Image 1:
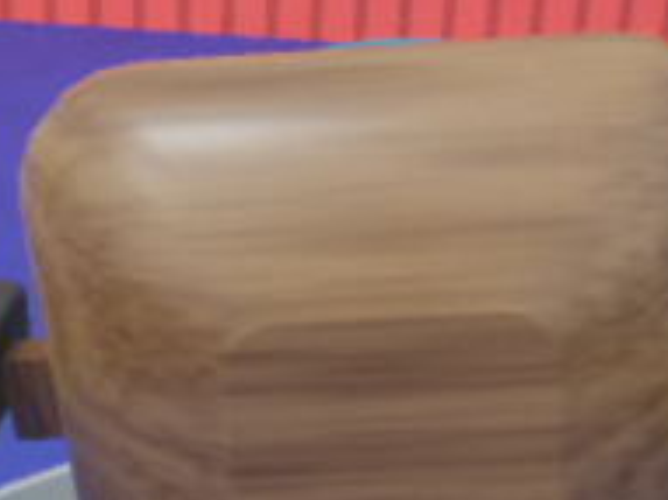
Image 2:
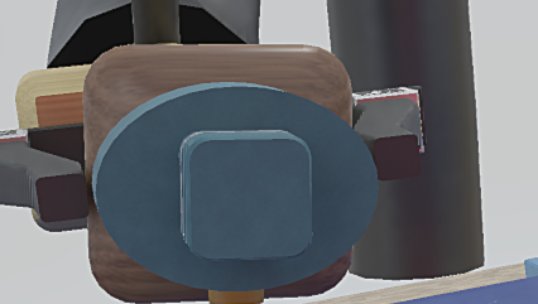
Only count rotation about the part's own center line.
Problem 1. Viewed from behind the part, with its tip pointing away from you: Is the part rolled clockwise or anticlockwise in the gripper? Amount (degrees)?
anticlockwise, 5.6°
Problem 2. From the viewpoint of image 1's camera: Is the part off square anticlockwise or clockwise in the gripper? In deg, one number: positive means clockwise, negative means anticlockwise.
-5.6
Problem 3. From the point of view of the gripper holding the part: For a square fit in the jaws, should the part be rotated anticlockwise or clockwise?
clockwise
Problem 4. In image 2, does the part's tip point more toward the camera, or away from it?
toward
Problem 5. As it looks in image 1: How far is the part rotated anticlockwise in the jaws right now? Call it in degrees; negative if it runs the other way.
5.6
